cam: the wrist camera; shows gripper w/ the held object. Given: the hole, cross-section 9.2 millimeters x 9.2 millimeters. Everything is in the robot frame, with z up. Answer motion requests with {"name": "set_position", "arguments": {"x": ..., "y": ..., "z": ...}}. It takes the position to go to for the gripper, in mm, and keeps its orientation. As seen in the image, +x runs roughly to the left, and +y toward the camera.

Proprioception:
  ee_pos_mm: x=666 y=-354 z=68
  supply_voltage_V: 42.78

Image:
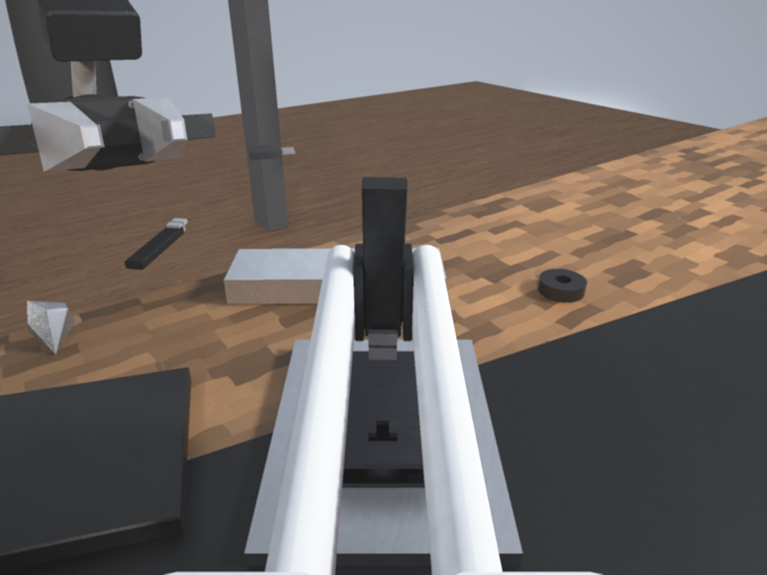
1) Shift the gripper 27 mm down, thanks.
{"name": "set_position", "arguments": {"x": 666, "y": -354, "z": 41}}
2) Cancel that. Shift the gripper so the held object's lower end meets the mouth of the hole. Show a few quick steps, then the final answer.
Now at x=666 y=-354 z=68
Move by x=0 y=2 z=-30
x: 666 + 0 = 666
y: -354 + 2 = -352
z: 68 - 30 = 38
Answer: {"name": "set_position", "arguments": {"x": 666, "y": -352, "z": 38}}
